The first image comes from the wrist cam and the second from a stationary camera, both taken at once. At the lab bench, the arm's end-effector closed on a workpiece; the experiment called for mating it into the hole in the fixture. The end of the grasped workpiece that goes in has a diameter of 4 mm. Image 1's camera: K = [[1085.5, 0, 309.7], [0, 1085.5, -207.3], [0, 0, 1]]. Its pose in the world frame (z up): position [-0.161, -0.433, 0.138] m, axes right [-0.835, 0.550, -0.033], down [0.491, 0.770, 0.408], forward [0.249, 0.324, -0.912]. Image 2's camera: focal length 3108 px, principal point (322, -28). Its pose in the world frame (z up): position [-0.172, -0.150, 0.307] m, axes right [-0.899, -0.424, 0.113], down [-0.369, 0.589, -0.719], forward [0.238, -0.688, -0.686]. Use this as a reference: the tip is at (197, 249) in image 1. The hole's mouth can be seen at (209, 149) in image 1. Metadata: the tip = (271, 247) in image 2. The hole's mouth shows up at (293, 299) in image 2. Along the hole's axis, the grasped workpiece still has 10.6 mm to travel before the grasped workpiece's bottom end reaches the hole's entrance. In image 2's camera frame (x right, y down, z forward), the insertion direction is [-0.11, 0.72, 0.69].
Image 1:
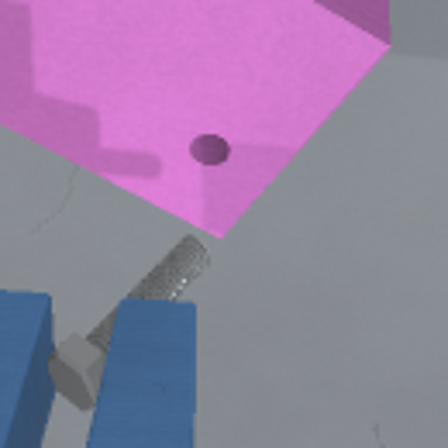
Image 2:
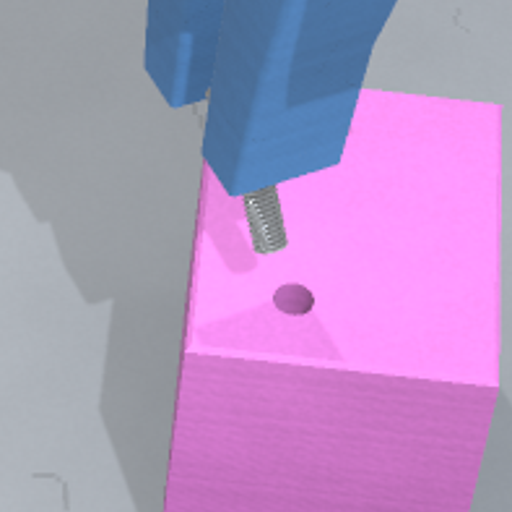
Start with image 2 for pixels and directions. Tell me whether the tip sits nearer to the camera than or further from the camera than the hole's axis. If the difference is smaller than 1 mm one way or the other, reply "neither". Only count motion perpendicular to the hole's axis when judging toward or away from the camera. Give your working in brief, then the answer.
Image 2: tip at (271, 247), hole at (293, 299)
Image 1: tip at (197, 249), hole at (209, 149)
Let g be the gap along the axis, d the offset away from image 2's camera, and s the offset to the right in image 2
s ≈ -3.4 mm
In image 2 it looks 5.1 mm out along the axis: 0.65 g + 0.76 d + 0.01 s = 5.1
In image 1 it looks 10.2 mm out along the axis: 0.68 g - 0.35 d - 0.65 s = 10.2
Solving: g = 10.6 mm, d = -2.3 mm
Final answer: nearer
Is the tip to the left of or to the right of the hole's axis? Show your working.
Tip at (271, 247), hole at (293, 299)
Gap along the axis ≈ 10.6 mm
Pushed straight in, it lands at (261, 310)
Its miss has a component of 30.2 px to the left
Scale that way ≈ 8.92 px/mm
Offset = 30.2 / 8.92 = 3.4 mm
Final answer: left
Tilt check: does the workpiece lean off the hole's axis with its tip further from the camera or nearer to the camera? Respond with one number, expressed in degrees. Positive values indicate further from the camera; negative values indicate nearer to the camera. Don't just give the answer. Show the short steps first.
If it were straight, the workpiece would be seen about 42° from end-on
It's seen about 69° from end-on
Its tail end leans 69 - 42 = 27° further from the camera, so its tip points nearer to the camera
Final answer: -27
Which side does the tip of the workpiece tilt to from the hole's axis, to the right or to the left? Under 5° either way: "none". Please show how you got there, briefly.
Tip at (271, 247)
10 mm back along its center line: (253, 162)
If it were straight, that would be at (280, 185)
The difference has a component of 31.0 px to the left
At about 9.26 px/mm, that's 31.0 / 9.26 = 3.3 mm
Its tail end leans asin(3.3 / 10) = 19° that way, so its tip points to the right
Final answer: right
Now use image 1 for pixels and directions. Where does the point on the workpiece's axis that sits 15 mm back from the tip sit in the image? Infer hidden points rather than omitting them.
(99, 351)
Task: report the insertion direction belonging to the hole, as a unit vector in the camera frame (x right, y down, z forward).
[0.03, -0.41, 0.91]
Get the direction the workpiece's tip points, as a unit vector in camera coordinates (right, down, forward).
[0.56, -0.35, 0.75]
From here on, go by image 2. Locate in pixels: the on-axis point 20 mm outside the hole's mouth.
(313, 178)
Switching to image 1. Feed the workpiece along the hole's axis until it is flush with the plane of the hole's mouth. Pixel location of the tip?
(209, 177)
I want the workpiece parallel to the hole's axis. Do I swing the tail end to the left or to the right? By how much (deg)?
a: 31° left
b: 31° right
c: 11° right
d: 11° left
b
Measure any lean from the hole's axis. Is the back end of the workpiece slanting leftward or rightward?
It slants leftward.
